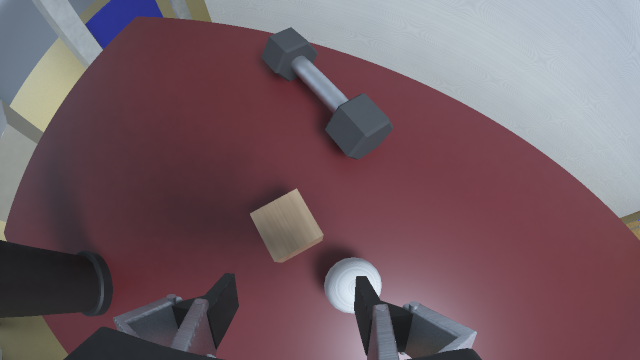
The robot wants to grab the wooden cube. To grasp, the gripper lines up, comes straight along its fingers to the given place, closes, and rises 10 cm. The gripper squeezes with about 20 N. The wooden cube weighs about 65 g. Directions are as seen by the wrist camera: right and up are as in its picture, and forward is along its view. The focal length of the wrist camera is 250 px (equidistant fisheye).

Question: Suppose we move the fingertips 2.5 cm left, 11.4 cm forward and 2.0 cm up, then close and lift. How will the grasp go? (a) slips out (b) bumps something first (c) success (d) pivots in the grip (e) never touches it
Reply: b

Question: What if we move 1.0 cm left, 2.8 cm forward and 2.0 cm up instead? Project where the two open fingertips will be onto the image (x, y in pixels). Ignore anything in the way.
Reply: [233, 245] and [334, 247]

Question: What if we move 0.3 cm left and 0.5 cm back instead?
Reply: [229, 293] and [350, 297]

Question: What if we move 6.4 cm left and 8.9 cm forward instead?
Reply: [204, 246] and [271, 250]
